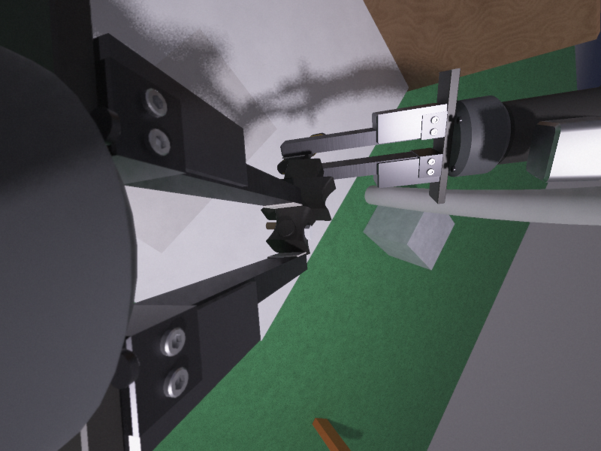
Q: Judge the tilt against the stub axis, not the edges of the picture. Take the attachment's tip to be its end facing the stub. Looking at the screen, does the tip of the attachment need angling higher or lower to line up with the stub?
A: Lower
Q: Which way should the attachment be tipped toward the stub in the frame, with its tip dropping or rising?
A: dropping
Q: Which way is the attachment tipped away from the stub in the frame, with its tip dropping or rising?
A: rising
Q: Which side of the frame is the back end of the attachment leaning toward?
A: Right
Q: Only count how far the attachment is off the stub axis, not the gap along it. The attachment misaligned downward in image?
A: No
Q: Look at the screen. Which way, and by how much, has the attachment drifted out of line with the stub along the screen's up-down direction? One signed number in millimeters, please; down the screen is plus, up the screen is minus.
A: -3.6 mm
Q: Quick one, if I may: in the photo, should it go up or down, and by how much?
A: Down, 3.6 mm
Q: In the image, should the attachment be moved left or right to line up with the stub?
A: Left
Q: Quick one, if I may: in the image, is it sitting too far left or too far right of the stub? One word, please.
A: right
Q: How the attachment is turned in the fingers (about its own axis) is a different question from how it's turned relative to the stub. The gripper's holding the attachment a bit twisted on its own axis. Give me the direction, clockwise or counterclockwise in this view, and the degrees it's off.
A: Clockwise, 11°
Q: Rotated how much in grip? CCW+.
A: -11°
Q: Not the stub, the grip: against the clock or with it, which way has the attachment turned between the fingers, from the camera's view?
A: with
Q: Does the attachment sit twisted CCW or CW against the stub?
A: It sits twisted 4° CW.
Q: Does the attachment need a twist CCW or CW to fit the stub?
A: It needs a 4° twist CCW.
